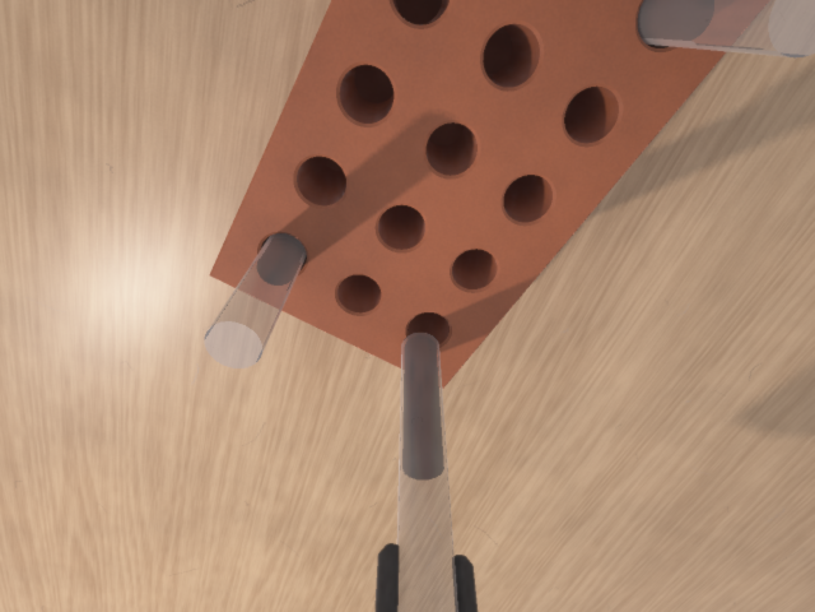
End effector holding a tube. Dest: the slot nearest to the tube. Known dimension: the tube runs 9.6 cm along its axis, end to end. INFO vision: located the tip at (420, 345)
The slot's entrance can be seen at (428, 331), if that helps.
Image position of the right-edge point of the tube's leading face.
(437, 344)
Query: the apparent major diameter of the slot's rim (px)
42 px
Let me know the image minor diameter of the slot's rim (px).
35 px
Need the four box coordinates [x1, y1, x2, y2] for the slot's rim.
[407, 313, 449, 348]
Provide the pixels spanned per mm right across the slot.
2.7
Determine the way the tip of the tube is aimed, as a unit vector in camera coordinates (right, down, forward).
[0.01, -0.59, 0.80]
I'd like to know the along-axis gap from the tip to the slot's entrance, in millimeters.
0.7 mm
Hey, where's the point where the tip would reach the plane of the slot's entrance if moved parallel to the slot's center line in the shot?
(420, 344)
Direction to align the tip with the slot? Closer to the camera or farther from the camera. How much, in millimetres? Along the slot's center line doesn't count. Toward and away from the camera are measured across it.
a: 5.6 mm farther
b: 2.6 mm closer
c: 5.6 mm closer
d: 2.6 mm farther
c
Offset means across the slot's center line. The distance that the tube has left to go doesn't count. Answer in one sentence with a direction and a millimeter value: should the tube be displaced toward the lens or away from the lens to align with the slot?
It should be displaced 5.6 mm toward the lens.
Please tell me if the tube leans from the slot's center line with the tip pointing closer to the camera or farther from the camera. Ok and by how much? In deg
Closer, 6 deg
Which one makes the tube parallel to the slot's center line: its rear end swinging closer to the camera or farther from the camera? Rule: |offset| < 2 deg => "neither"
Closer
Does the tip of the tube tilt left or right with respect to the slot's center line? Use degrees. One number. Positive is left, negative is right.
0
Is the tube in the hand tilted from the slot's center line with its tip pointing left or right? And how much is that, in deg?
0 deg
